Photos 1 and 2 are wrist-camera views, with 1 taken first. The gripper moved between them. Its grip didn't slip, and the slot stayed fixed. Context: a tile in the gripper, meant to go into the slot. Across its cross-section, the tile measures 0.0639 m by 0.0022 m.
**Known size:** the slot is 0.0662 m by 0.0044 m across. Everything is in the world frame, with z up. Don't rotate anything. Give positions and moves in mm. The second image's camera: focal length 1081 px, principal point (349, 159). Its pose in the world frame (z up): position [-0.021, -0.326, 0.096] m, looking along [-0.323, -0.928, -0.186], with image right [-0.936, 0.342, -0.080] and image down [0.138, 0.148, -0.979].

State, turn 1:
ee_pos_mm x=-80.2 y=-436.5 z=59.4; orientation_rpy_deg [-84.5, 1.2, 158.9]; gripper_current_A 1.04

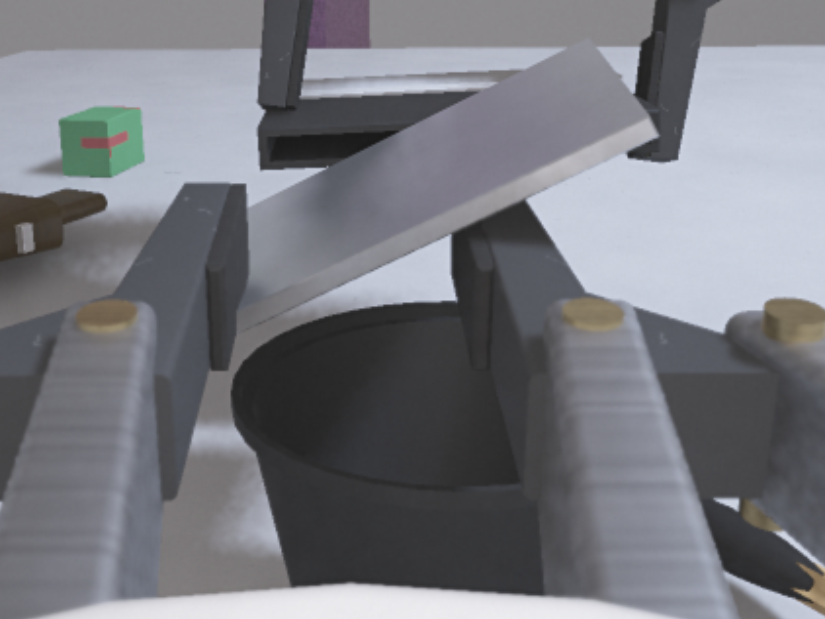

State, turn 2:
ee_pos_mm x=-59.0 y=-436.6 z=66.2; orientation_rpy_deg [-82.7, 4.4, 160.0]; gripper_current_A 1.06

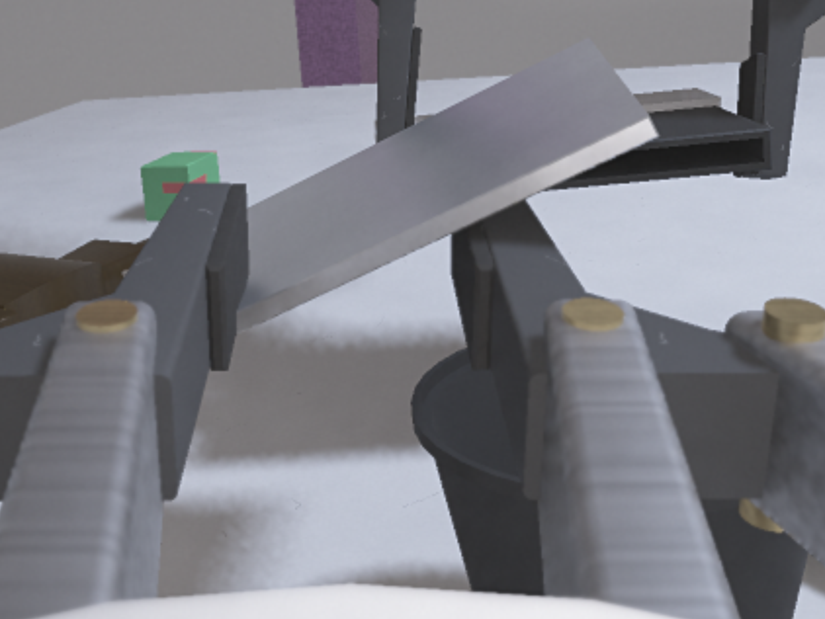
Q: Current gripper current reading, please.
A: 1.06 A
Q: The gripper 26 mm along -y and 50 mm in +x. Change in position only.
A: x=50.0 y=-26.0 z=0.0
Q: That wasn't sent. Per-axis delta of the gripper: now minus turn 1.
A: x=21.2 y=-0.1 z=6.8
